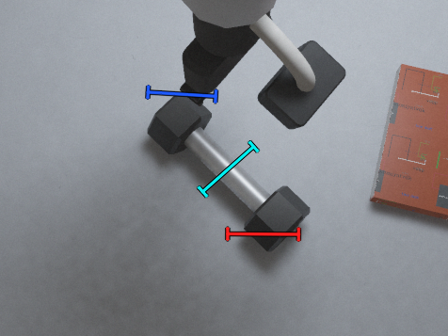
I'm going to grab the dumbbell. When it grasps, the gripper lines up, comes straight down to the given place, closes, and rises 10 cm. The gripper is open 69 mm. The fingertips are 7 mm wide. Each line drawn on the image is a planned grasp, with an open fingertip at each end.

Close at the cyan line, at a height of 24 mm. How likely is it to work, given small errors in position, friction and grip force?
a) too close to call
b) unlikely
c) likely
c
